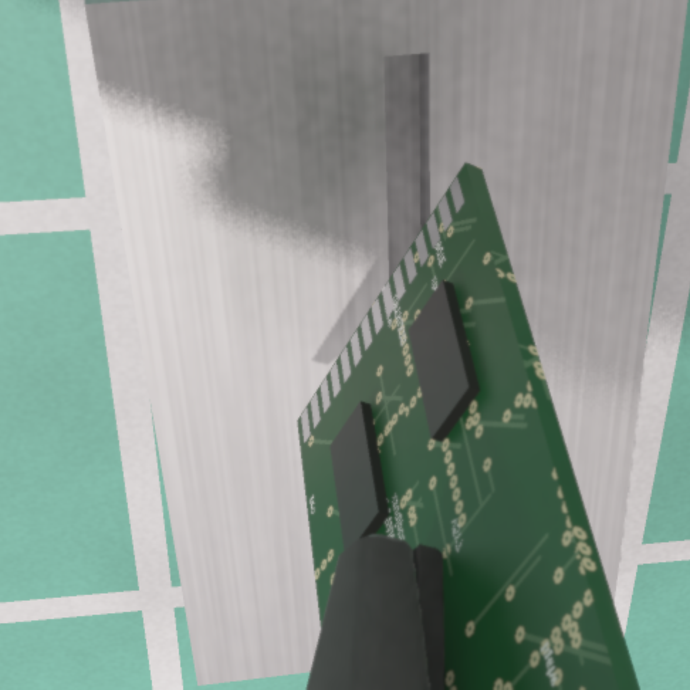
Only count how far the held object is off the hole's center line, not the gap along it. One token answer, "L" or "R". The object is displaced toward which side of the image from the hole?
L

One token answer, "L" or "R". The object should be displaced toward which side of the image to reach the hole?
R

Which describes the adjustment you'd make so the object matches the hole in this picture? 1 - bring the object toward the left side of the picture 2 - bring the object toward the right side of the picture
2

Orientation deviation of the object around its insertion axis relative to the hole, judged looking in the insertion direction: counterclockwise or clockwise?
clockwise

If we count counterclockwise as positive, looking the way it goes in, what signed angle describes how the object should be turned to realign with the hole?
29°

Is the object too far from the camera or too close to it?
Too far from the camera, by 3 mm.
